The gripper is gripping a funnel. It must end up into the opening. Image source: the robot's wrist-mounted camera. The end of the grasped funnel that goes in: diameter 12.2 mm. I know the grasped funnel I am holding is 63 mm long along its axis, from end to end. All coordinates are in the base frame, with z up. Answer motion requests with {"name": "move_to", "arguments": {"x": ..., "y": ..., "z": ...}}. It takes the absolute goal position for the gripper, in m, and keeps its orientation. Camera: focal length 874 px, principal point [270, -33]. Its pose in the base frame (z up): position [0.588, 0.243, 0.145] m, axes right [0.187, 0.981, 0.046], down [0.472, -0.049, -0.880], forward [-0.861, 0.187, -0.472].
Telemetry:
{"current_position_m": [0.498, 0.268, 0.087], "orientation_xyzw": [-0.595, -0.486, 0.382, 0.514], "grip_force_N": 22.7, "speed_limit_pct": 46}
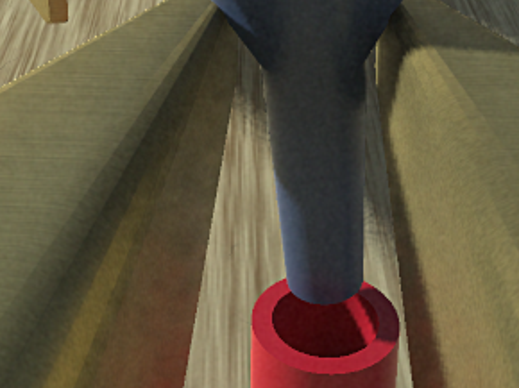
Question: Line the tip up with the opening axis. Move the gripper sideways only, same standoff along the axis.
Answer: {"name": "move_to", "arguments": {"x": 0.501, "y": 0.267, "z": 0.087}}
